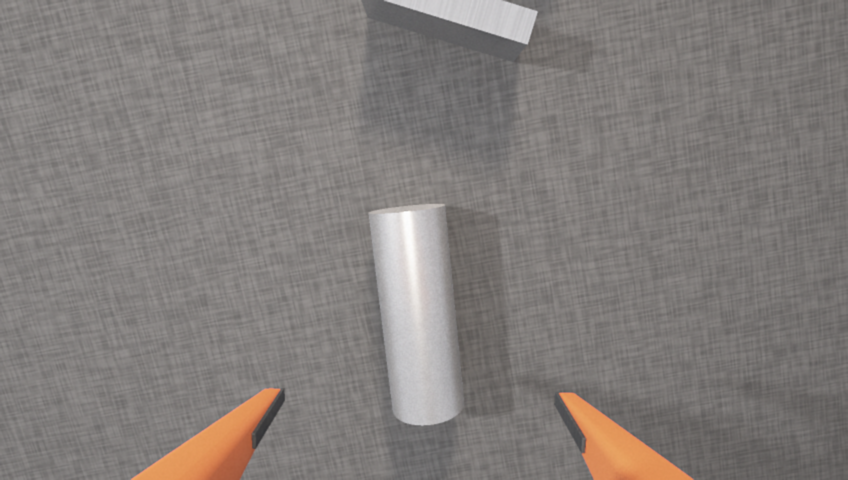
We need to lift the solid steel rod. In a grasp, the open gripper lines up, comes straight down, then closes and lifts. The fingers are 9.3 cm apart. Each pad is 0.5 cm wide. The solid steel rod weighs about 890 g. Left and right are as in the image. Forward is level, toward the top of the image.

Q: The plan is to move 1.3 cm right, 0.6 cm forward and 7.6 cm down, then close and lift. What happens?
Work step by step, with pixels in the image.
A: Open fingertips: (354, 309) and (537, 312)
Their height above the table: 1.8 cm
Way in: clear.
The fingers overlap it by 1.9 cm from their tips.
Width at the pads: 3.7 cm
Once gripped, the pads press on it about 5° from head-on.
Weight: about 890 g
Center of mass: (418, 310), 0.1 cm horizontally from the middle of where it's gripped
The pads can hold that.
Answer: It's held firmly, and lifts cleanly.
